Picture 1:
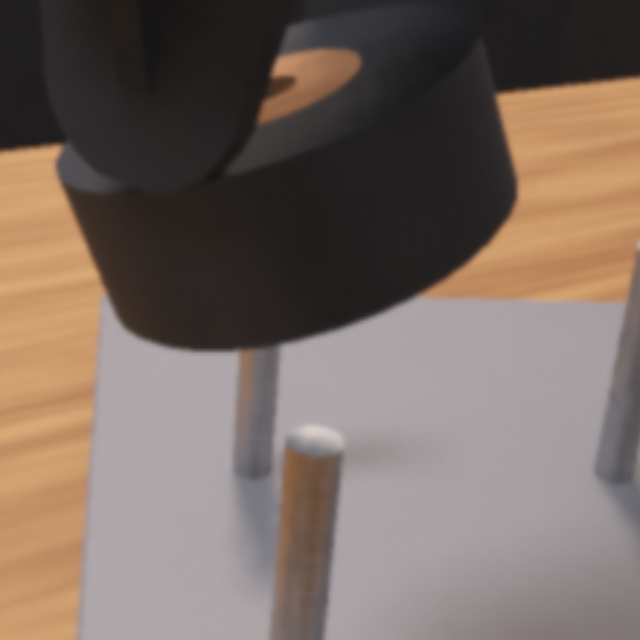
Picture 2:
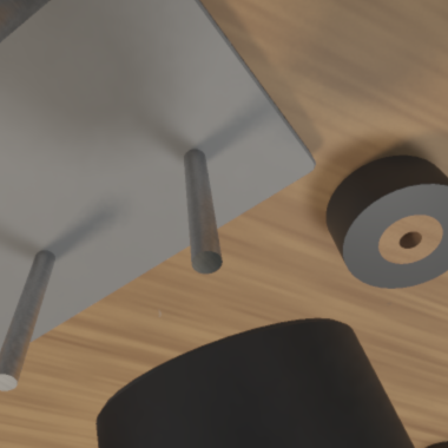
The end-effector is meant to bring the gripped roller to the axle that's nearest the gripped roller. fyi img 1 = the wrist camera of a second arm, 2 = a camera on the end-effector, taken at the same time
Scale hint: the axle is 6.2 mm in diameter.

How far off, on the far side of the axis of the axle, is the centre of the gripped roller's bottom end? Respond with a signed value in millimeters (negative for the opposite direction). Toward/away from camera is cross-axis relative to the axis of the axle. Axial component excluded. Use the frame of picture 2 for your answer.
2

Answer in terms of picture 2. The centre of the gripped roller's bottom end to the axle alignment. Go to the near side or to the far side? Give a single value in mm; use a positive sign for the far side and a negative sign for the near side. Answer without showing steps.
-2

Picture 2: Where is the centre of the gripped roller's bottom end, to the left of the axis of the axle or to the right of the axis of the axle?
right

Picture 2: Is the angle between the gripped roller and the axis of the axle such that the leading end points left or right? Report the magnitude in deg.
10.7° left

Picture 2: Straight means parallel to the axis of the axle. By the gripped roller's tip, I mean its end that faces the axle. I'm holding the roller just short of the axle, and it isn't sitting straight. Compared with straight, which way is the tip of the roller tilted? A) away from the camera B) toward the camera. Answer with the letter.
B

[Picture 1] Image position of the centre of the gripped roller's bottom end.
(312, 243)

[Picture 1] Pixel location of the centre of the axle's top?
(314, 441)

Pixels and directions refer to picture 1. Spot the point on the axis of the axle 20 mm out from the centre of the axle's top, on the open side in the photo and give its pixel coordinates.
(331, 264)

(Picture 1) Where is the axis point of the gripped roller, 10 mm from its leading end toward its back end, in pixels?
(281, 150)

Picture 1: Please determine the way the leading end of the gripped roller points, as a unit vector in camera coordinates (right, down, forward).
[0.32, 0.85, 0.42]

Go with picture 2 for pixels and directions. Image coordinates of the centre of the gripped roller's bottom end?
(228, 377)

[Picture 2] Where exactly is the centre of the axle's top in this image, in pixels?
(207, 262)

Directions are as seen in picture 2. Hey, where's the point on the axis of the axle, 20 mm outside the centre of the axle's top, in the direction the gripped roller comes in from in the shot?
(218, 358)

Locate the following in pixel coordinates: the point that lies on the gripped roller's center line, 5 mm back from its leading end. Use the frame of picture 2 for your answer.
(240, 414)

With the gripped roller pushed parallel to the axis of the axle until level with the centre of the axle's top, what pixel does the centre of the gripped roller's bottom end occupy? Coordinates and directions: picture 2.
(214, 268)

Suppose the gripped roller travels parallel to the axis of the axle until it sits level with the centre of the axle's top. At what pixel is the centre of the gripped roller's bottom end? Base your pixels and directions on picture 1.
(295, 441)
